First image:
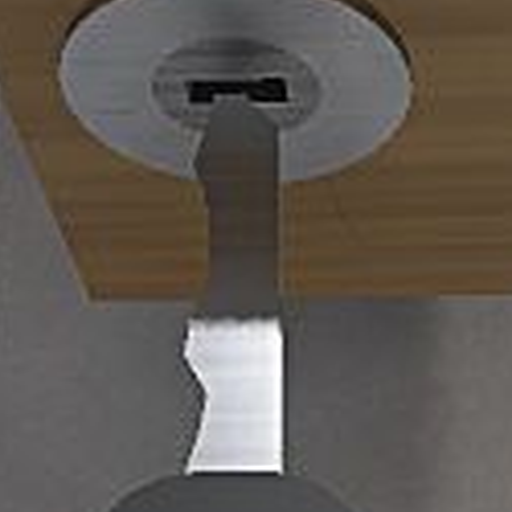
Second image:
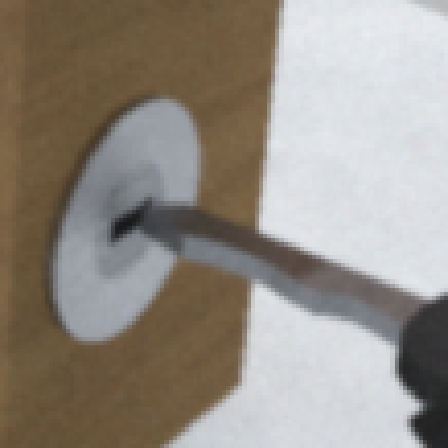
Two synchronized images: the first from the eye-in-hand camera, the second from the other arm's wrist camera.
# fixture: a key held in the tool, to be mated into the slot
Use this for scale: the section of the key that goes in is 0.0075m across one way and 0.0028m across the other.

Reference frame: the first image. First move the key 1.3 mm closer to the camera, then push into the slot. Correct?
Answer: Not yet. That move goes the wrong way. Roll the key 2° counterclockwise, as seen from its back end. Shift the key 1.3 mm farther from the camera. Then slide it straight in.
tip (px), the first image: (230, 103)
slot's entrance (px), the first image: (236, 90)
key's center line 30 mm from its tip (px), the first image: (229, 460)
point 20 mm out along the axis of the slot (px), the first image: (228, 313)
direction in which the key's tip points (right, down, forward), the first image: [-0.03, -0.94, 0.34]
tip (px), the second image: (146, 217)
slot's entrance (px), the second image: (130, 221)
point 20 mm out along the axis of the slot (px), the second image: (291, 285)
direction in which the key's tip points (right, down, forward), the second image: [-0.78, -0.30, 0.54]
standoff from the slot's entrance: 2.1 mm
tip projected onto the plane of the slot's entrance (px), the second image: (129, 211)
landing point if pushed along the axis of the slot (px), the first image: (231, 80)
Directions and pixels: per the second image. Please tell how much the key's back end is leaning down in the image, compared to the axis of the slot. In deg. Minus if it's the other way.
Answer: 1
